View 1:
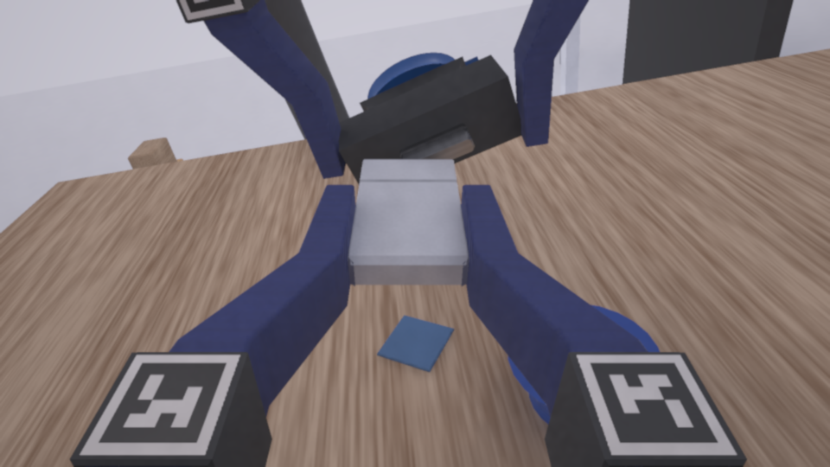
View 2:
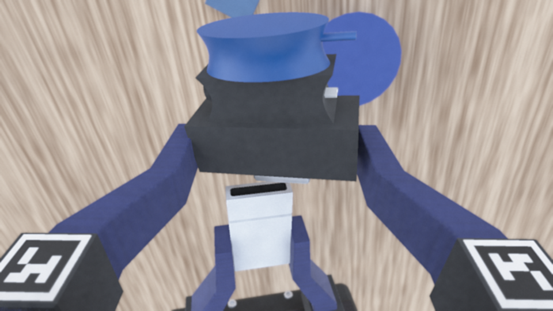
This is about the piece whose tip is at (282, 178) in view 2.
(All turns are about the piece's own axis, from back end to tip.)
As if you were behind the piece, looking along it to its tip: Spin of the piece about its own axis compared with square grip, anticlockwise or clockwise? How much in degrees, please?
clockwise, 12°

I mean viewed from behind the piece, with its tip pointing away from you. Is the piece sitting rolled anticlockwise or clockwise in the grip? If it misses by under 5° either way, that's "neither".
clockwise

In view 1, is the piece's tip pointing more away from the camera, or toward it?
toward
